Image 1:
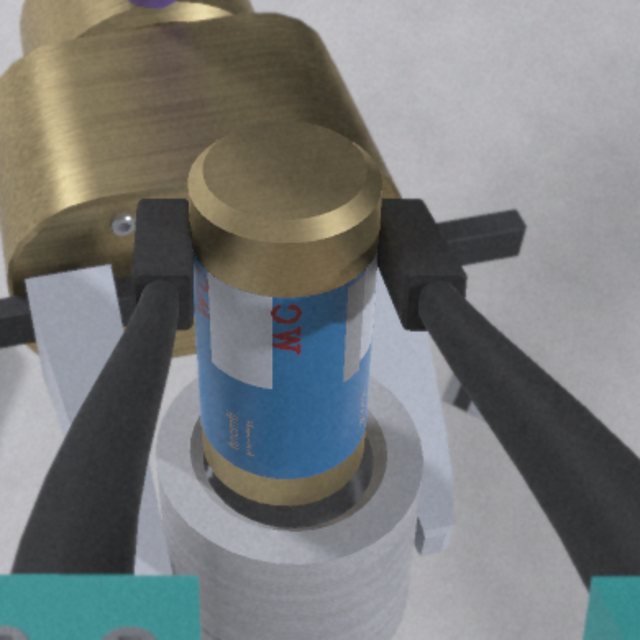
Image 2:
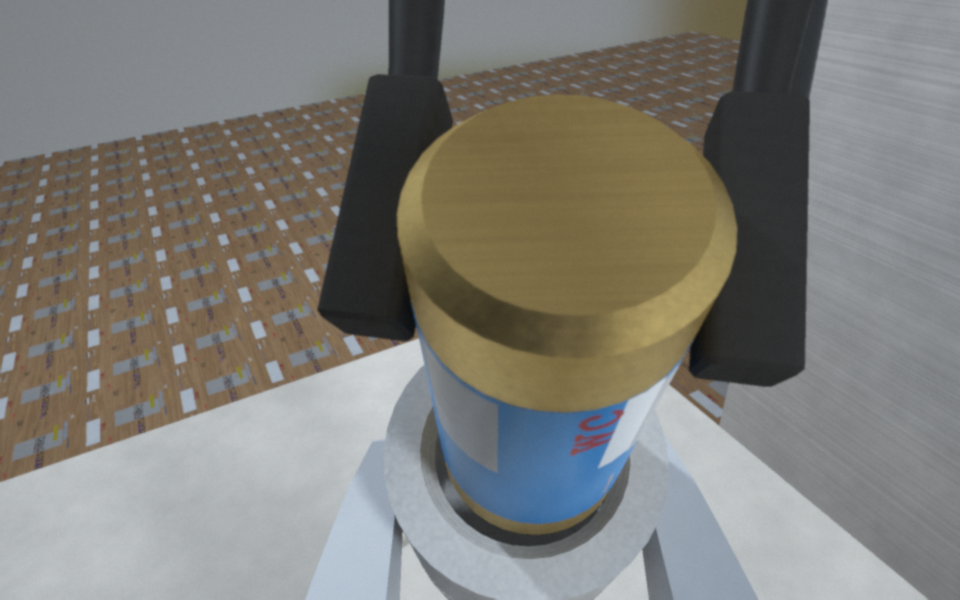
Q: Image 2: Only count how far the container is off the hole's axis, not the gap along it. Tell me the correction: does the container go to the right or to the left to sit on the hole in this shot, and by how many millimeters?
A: To the left, 0.8 millimeters

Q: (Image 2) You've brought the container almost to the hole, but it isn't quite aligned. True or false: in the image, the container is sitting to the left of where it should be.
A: False
